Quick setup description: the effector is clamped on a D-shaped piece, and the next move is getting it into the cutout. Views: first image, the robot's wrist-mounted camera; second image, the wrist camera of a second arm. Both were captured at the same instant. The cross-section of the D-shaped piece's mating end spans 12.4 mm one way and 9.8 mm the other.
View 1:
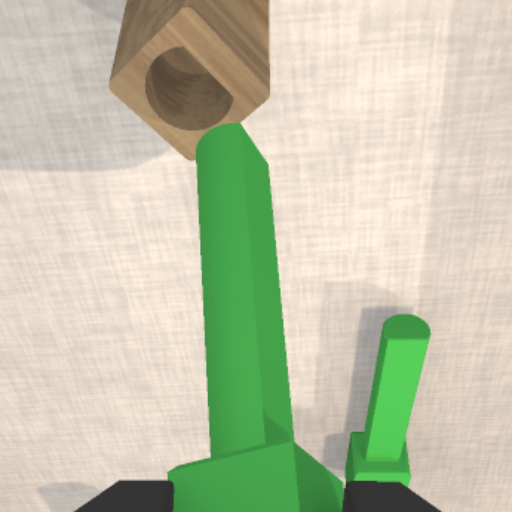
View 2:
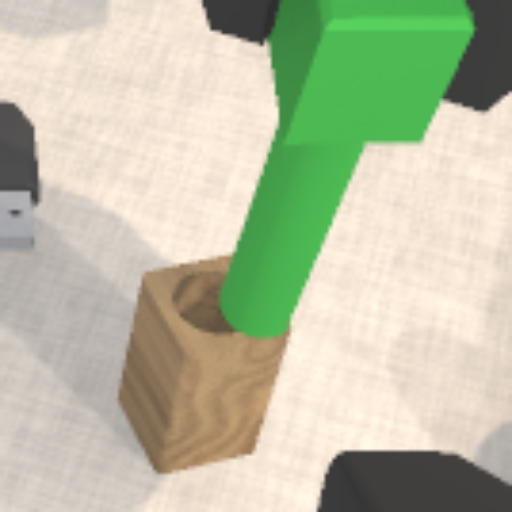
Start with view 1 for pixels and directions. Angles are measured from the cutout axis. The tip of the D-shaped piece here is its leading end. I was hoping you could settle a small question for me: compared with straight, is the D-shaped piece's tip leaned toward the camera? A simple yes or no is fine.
Yes
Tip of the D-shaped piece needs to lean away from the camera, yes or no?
Yes
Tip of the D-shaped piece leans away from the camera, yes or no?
No
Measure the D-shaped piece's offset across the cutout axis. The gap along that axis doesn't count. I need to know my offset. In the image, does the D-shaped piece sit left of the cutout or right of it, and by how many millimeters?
Right of it, 8 mm
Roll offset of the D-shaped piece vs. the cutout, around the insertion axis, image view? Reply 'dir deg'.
cw 16
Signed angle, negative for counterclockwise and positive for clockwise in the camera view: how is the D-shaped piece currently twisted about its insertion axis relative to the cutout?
16°
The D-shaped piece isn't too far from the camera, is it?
Yes, it is.
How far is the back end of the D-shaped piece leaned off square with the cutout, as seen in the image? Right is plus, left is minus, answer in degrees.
6°
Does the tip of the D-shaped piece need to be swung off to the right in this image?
Yes.
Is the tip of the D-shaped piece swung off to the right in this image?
No.
